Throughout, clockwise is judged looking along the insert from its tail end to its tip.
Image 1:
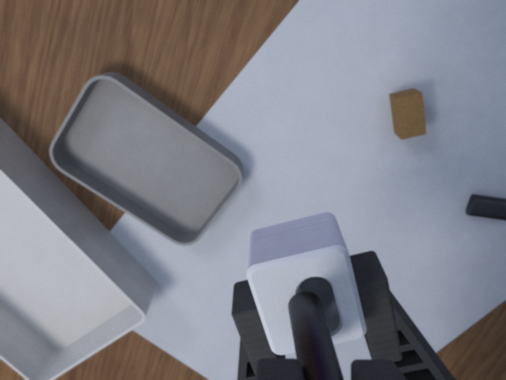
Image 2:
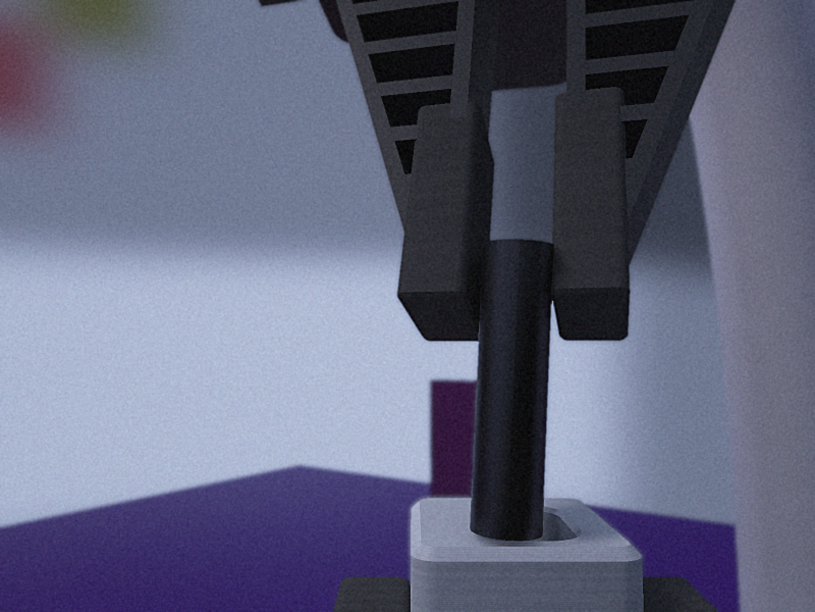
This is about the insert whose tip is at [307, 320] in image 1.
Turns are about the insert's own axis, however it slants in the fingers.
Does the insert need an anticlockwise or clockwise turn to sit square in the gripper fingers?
clockwise
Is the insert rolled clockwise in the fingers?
no
